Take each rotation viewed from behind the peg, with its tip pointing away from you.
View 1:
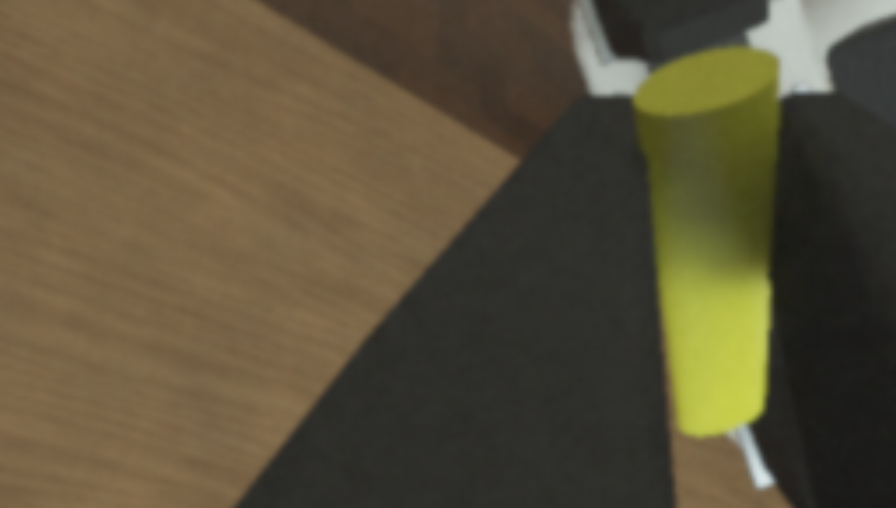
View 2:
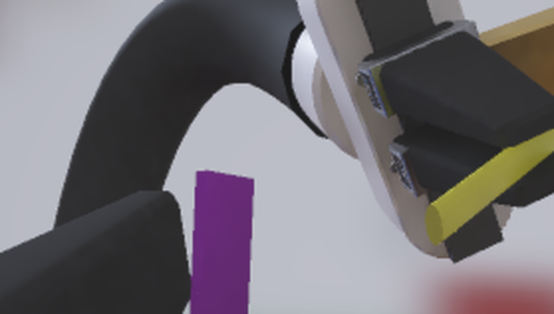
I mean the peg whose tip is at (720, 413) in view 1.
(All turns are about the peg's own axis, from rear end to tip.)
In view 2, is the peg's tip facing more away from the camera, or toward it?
Toward

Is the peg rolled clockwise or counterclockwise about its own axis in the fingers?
Counterclockwise

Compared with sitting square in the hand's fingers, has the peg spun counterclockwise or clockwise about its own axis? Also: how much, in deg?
Counterclockwise, 15°
